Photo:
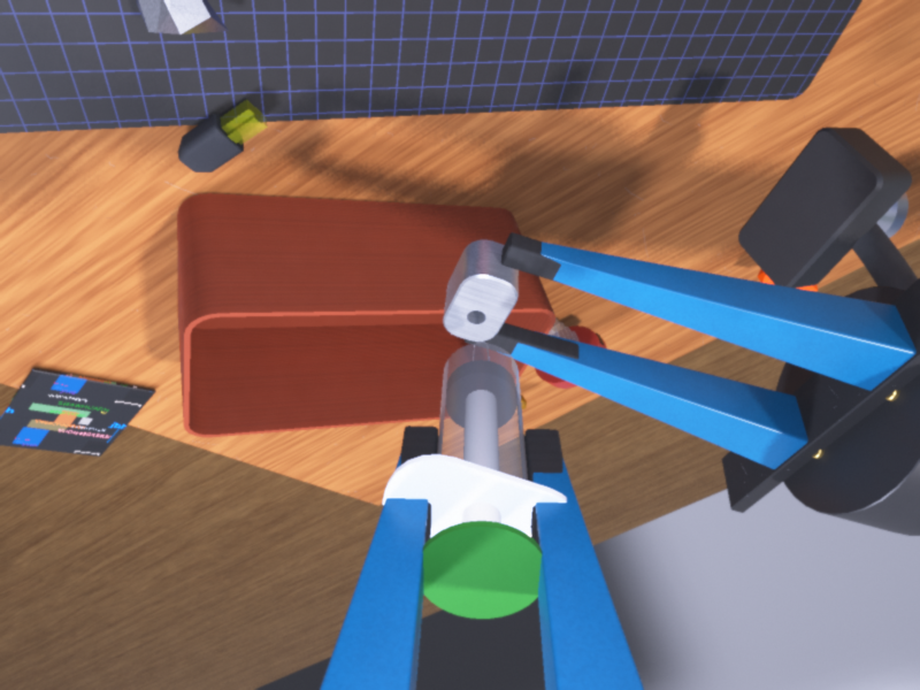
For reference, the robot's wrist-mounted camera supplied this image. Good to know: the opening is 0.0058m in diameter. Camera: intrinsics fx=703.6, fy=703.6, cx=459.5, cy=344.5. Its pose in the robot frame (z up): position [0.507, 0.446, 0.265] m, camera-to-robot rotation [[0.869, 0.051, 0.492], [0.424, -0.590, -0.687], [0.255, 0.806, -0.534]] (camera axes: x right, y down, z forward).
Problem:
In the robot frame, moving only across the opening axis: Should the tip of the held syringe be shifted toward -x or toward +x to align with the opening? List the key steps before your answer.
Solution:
Move to the right ≈ -2.0 mm, along [0.86, 0.39, 0.33]
Move further from the camera ≈ -1.0 mm, along [0.37, -0.92, 0.14]
x: -2.0 × 0.86 + -1.0 × 0.37 = -2.1 mm
Final answer: -x

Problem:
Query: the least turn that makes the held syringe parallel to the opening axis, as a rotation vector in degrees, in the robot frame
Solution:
[16, 5, 6]

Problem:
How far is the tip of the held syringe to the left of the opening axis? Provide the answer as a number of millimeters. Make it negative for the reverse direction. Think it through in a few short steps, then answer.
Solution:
Tip at (480, 347), opening at (476, 317)
Gap along the axis ≈ 10.8 mm
Pushed straight in, it lands at (482, 320)
Its miss has a component of 6.7 px to the right
Scale that way ≈ 3.36 px/mm
Offset = 6.7 / 3.36 = 2.0 mm
Final answer: -2.0

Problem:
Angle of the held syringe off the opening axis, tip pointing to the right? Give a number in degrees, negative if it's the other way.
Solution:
-2

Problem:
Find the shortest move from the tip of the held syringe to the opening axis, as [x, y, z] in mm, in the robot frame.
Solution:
[-2.1, 0.2, -0.8]

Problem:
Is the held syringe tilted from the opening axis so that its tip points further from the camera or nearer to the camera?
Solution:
further

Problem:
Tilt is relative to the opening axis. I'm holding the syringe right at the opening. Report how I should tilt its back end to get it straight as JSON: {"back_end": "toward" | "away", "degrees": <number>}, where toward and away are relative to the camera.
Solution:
{"back_end": "away", "degrees": 17}

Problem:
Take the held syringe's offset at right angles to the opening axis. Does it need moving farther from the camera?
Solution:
No.

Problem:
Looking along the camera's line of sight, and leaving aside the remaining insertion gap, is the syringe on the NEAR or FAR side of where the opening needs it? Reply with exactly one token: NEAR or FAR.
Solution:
FAR

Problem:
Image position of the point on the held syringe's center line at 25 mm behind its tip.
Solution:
(481, 396)

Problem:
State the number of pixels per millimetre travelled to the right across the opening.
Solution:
3.4

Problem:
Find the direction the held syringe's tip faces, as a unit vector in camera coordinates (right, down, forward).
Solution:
[0.02, -0.50, 0.87]

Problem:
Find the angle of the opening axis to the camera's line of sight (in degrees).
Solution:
45

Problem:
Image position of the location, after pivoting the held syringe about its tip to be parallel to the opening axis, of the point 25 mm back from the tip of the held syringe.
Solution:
(475, 416)
